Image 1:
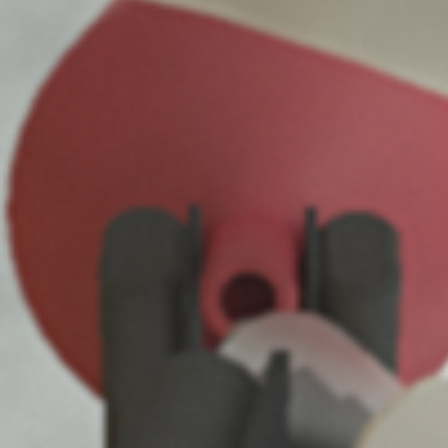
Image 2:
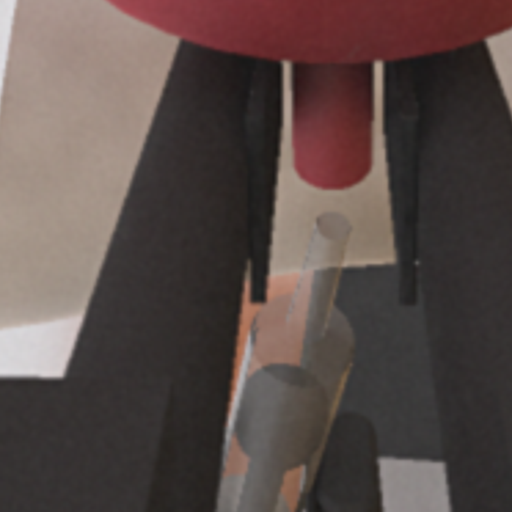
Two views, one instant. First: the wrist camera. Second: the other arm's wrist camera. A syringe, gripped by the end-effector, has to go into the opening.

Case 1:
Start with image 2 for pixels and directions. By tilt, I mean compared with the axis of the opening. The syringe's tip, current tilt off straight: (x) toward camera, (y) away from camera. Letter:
x
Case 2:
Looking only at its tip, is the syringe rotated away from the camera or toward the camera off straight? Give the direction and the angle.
Toward the camera, 4°
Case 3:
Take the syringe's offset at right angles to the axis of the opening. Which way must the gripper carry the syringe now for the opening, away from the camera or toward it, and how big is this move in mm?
Away from the camera, 2.3 mm.
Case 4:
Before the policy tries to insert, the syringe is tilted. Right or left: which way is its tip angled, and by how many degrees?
Right, 10 degrees
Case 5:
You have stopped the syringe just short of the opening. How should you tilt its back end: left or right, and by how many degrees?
Right, 10°
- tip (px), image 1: (245, 342)
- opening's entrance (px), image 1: (248, 299)
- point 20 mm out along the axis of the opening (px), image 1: (244, 351)
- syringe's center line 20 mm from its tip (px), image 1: (281, 384)
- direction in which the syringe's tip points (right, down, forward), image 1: [-0.21, -0.13, 0.97]
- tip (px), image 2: (333, 225)
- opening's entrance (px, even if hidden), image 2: (332, 162)
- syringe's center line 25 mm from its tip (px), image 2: (300, 346)
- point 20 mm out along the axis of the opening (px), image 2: (332, 278)
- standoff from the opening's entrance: 8.0 mm
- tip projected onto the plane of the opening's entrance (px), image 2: (333, 177)
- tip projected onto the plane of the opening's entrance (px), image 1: (247, 322)
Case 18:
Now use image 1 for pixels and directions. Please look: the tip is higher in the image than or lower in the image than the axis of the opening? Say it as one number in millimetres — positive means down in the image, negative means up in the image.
2.3
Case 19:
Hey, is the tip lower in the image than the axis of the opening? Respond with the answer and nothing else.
yes
